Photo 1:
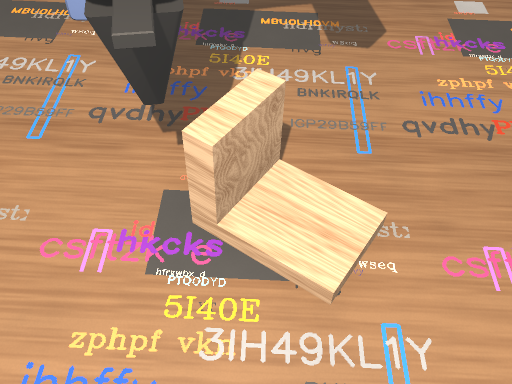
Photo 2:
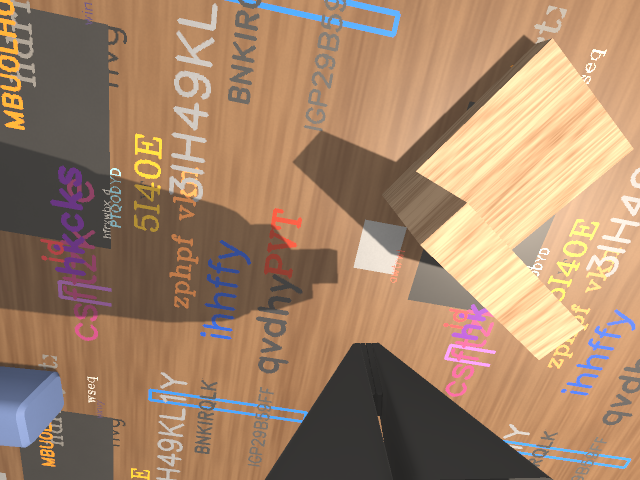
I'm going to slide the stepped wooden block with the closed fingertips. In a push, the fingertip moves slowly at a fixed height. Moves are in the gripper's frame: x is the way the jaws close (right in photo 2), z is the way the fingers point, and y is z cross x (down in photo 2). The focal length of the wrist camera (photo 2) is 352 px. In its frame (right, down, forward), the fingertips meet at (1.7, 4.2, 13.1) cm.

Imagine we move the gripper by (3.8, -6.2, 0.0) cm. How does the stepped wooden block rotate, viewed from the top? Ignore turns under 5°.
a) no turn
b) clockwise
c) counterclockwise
b
